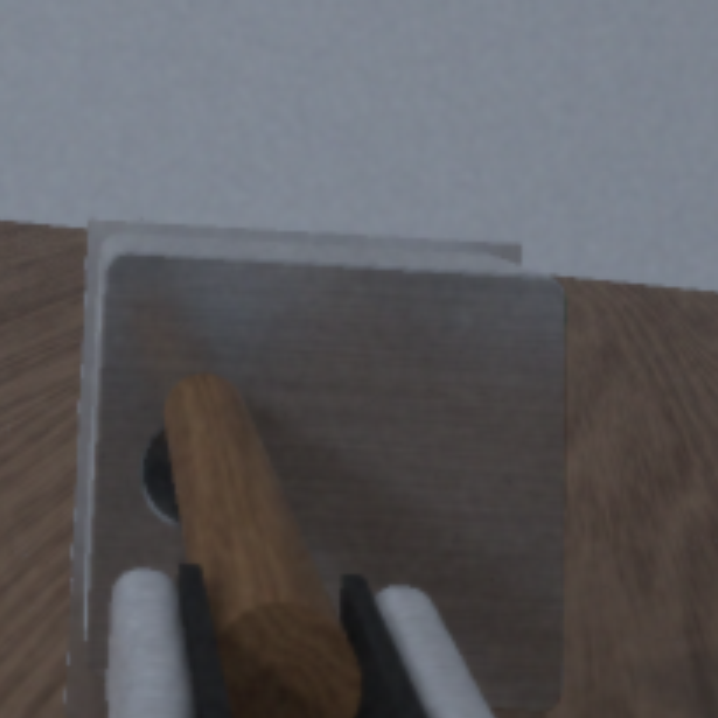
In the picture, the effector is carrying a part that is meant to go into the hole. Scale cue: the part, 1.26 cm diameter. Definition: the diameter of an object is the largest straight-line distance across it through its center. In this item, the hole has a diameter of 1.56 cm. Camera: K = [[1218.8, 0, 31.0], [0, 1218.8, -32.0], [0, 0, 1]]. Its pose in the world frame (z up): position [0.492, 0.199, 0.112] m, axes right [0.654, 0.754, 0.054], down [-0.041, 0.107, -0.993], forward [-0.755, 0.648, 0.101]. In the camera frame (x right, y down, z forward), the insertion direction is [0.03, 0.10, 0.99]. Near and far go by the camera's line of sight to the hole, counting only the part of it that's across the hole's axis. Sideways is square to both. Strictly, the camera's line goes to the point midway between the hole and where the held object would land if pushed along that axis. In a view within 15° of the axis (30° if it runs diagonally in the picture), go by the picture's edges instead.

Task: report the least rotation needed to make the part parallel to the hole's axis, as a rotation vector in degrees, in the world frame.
[0, 0, 2]
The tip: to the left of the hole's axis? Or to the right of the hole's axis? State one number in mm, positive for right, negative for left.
+5
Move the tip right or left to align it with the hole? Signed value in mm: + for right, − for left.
-5
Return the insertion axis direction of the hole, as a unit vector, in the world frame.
[-0.74, 0.68, 0.00]
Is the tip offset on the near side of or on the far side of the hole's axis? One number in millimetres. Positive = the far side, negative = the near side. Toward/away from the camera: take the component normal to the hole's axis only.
-8
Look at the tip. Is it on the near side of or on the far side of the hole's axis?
Near side
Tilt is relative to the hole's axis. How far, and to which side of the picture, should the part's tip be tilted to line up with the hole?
2° to the left
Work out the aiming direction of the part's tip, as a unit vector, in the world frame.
[-0.71, 0.70, 0.00]
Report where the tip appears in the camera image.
(205, 415)
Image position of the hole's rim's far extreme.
(214, 523)
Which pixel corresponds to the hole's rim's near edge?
(176, 423)
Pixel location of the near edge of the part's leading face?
(189, 375)
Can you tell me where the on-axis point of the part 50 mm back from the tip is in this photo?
(240, 533)
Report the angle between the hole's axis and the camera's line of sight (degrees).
17°
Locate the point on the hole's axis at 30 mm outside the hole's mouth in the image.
(219, 546)
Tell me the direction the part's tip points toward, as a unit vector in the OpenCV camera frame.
[0.06, 0.10, 0.99]
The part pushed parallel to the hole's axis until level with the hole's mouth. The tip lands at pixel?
(204, 413)
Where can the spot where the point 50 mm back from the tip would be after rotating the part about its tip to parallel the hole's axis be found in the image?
(256, 534)
